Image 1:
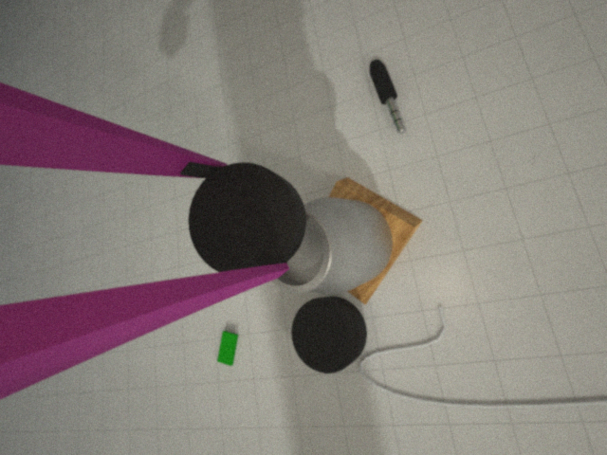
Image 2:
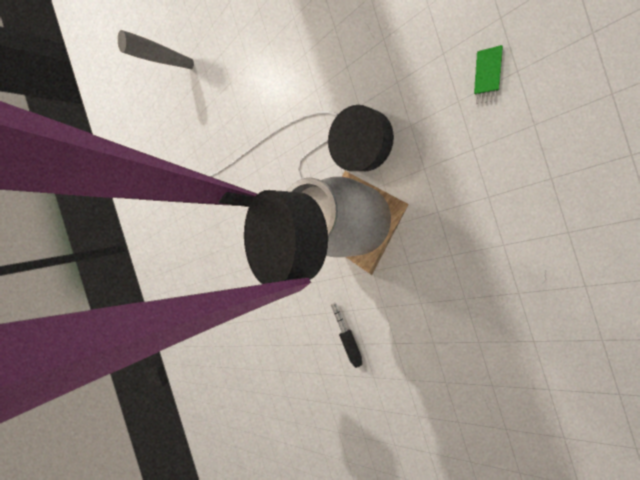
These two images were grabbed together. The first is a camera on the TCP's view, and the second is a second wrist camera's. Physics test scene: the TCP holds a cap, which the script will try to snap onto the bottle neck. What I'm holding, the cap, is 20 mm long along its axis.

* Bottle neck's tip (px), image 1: (292, 251)
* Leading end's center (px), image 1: (256, 221)
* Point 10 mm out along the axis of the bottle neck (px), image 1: (282, 252)
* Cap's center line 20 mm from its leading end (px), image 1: (240, 219)
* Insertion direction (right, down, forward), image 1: [0.51, 0.00, 0.86]
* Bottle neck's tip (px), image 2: (305, 212)
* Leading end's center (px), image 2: (298, 237)
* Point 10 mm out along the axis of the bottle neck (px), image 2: (296, 211)
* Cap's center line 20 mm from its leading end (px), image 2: (266, 238)
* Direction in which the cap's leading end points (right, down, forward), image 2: [0.75, -0.05, 0.66]
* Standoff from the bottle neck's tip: 20.0 mm
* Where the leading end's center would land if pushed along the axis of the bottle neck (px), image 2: (316, 237)
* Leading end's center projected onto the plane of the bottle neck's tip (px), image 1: (279, 221)

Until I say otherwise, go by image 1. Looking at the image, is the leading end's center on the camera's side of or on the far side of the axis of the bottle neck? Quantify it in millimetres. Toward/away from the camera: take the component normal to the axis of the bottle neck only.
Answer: Far side, 6.7 mm

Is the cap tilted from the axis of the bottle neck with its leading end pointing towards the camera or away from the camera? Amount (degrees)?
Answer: Away, 18°

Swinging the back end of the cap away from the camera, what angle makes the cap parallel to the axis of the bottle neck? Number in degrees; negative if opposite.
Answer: 18
